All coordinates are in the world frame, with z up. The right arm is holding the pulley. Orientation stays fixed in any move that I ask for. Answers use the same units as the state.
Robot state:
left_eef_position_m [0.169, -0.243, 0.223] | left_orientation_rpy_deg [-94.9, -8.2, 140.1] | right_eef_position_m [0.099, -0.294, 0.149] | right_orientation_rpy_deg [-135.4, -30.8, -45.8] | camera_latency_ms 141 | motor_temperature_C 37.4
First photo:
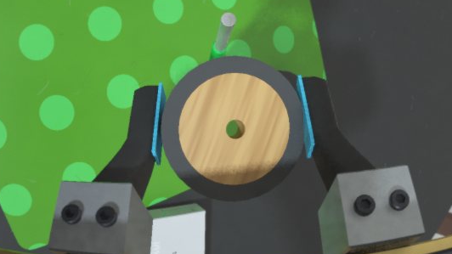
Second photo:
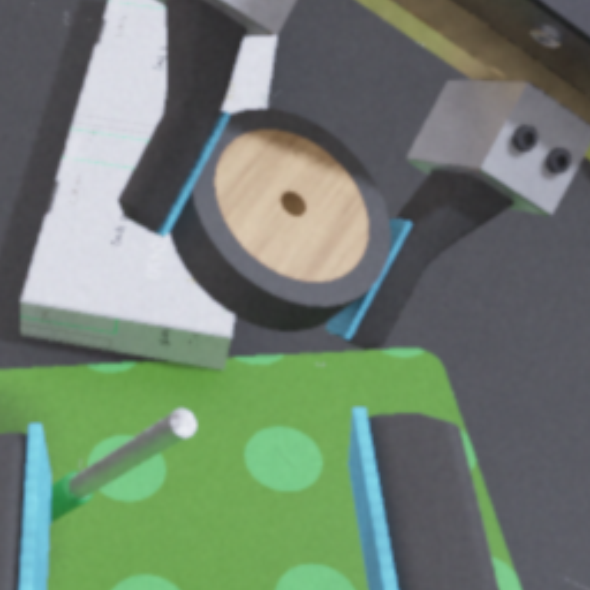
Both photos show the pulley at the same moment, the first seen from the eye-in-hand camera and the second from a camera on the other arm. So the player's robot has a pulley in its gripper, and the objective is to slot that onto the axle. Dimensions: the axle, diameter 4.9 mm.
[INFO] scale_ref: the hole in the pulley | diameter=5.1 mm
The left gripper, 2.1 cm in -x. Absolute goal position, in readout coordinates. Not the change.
[0.148, -0.243, 0.223]
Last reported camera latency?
141 ms
